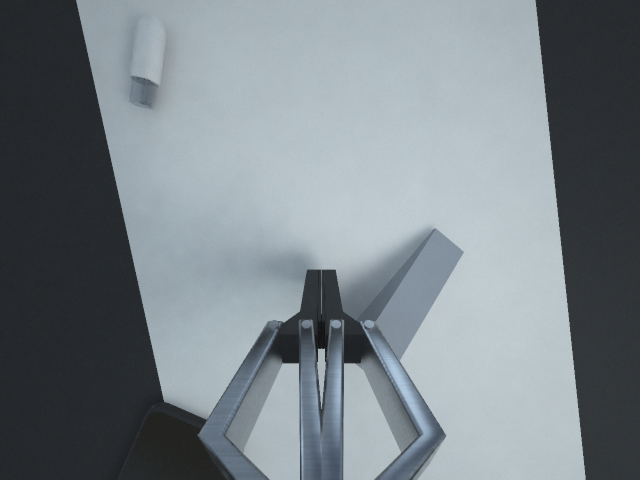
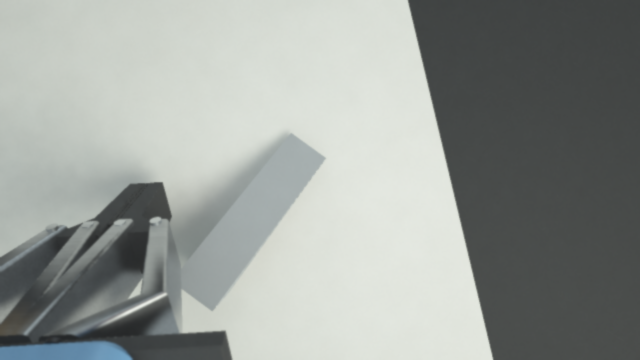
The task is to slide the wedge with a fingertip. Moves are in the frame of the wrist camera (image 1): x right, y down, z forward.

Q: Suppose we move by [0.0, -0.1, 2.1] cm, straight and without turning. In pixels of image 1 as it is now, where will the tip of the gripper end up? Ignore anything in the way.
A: [321, 276]

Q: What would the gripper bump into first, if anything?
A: The table
